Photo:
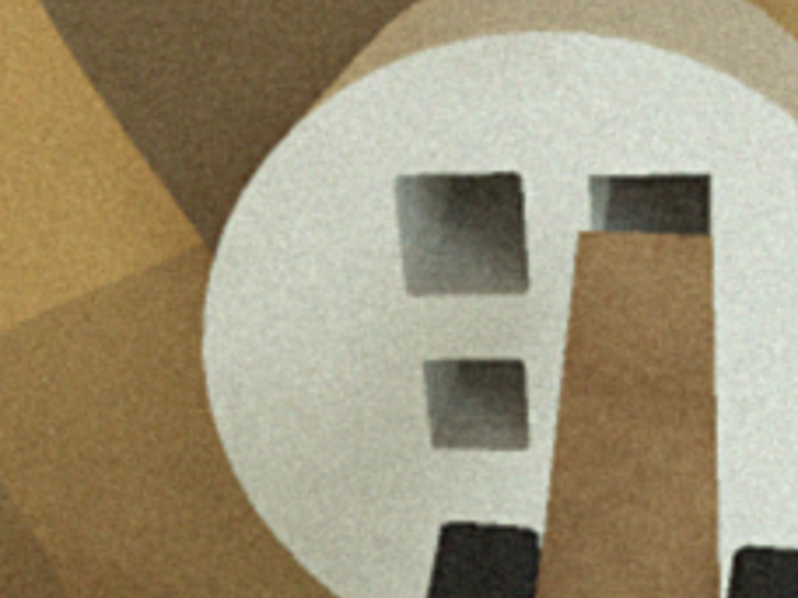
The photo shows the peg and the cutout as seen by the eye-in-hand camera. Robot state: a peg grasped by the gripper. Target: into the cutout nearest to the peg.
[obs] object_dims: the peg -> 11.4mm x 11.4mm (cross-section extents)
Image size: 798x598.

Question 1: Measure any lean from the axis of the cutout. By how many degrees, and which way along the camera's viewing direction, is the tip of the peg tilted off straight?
12° toward the camera
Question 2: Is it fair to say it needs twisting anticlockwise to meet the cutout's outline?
Yes
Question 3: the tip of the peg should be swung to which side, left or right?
right
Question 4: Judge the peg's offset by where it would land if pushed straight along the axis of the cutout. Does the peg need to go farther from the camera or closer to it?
Farther from the camera, by 5.5 mm.
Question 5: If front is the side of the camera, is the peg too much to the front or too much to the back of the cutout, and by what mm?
Too much to the front, 5.5 mm.
